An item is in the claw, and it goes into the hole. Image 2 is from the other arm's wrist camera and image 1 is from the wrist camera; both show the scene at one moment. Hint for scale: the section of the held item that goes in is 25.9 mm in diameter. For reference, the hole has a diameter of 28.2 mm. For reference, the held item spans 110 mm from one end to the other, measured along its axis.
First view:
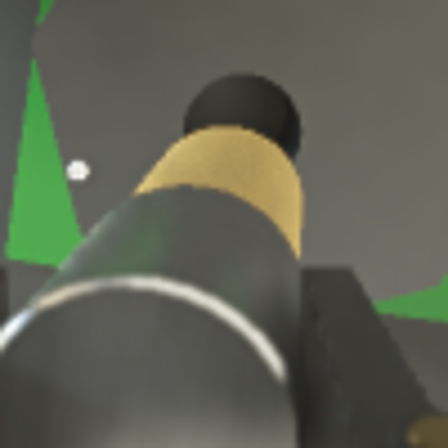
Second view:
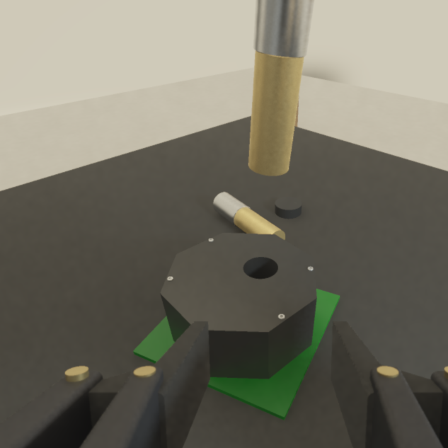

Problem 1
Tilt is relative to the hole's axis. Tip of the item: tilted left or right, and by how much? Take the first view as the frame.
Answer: Right by 6.1°
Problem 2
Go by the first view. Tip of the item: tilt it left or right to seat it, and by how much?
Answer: Left by 6.1°
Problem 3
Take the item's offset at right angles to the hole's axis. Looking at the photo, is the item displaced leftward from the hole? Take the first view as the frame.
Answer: Yes
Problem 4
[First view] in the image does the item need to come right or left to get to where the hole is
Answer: right
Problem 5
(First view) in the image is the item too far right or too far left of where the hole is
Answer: too far left
